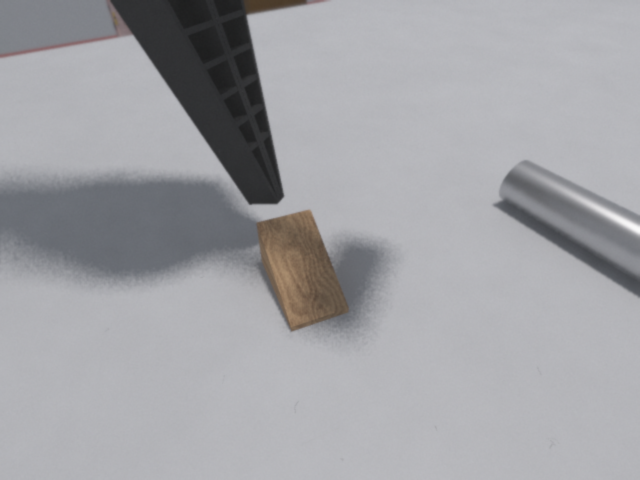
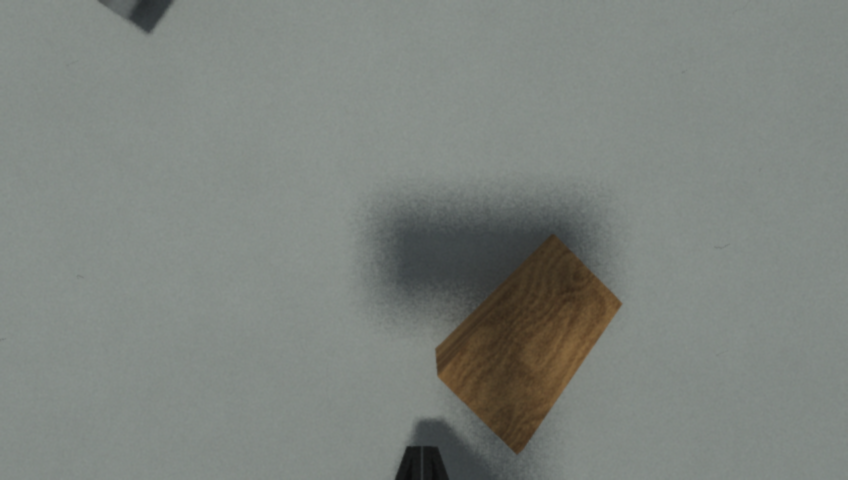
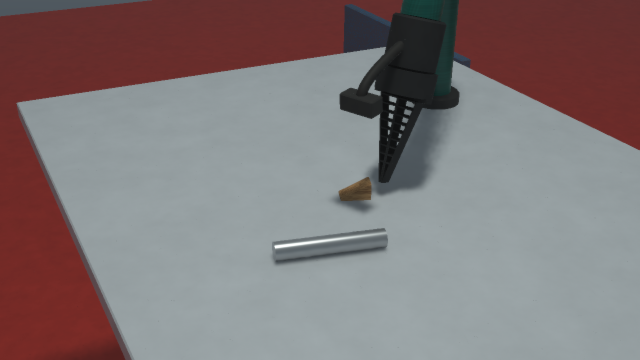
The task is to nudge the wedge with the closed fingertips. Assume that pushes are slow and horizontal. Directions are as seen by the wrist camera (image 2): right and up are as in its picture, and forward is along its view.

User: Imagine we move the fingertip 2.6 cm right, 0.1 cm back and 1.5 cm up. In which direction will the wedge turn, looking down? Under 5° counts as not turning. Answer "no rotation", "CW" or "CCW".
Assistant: CCW

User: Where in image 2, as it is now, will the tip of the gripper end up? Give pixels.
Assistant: [533, 410]

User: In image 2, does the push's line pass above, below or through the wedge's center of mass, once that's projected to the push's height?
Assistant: Below it
